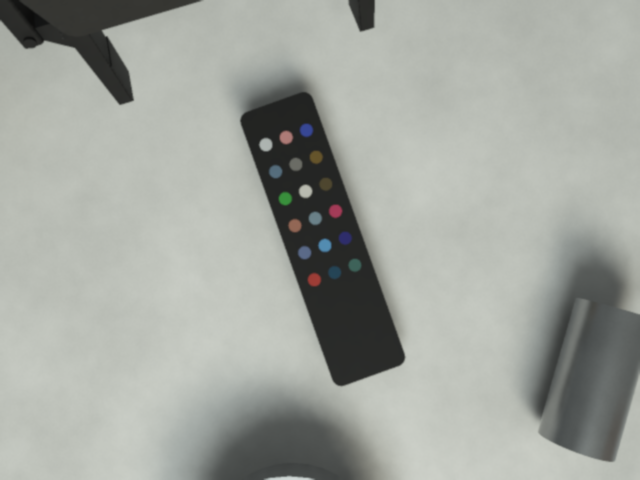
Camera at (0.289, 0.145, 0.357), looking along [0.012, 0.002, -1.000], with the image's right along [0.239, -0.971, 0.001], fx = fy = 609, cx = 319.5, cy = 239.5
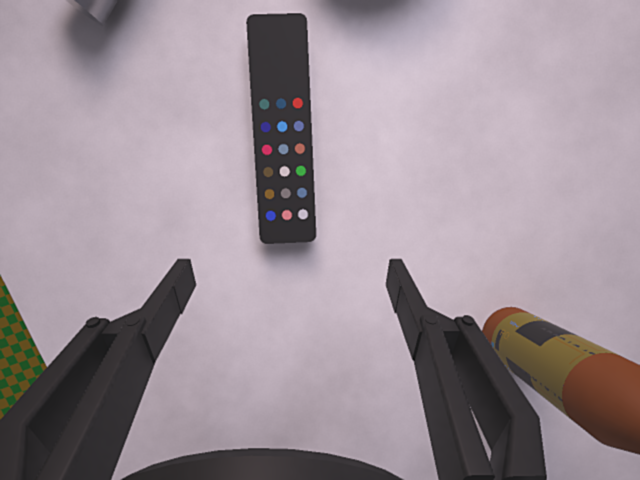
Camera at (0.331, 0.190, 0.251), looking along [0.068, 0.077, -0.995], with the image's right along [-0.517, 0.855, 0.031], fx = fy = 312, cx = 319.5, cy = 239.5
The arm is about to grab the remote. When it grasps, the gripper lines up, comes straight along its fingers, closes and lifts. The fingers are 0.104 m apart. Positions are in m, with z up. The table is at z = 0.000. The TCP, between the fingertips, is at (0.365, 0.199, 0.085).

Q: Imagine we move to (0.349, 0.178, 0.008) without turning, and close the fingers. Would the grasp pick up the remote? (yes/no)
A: yes

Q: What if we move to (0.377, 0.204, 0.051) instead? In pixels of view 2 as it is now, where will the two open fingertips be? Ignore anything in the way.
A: (210, 280) and (370, 280)

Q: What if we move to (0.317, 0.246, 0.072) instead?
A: (314, 237) and (492, 238)

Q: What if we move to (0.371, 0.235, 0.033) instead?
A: (261, 289) and (406, 289)

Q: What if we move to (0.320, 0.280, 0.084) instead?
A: (365, 275) and (550, 275)
